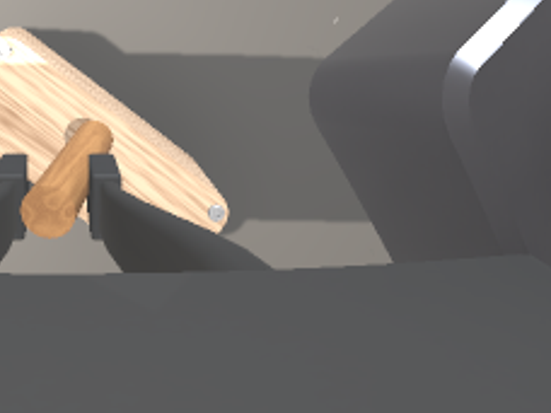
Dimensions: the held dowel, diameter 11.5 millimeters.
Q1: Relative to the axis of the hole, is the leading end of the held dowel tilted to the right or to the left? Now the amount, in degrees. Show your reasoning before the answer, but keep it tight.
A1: Leading end at (94, 139)
50 mm back along its center line: (64, 185)
If it were straight, that would be at (104, 184)
The difference has a component of 39.5 px to the left
At about 4.33 px/mm, that's 39.5 / 4.33 = 9.1 mm
Its rear end leans asin(9.1 / 50) = 10° that way, so its leading end points to the right
=> Right, 10 deg
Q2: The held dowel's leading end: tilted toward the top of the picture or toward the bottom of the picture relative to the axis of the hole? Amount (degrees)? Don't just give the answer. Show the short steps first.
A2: Leading end at (94, 139)
50 mm back along its center line: (64, 185)
If it were straight, that would be at (104, 184)
The difference has a component of 2.1 px toward the bottom of the picture
At about 4.16 px/mm, that's 2.1 / 4.16 = 0.5 mm
Its rear end leans asin(0.5 / 50) = 1° that way, so its leading end points toward the top of the picture
=> Up, 1 deg
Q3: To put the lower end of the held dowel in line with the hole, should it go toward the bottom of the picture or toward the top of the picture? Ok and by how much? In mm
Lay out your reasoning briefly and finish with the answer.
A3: Leading end at (94, 139), hole at (83, 136)
Gap along the axis ≈ 18.6 mm
Pushed straight in, it lands at (91, 127)
Its miss has a component of 9.0 px toward the top of the picture
Scale that way ≈ 3.03 px/mm
Offset = 9.0 / 3.03 = 3.0 mm
=> Down, 3.0 mm
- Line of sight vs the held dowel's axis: 15 deg
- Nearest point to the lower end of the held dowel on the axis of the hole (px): (85, 149)
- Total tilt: 11 deg
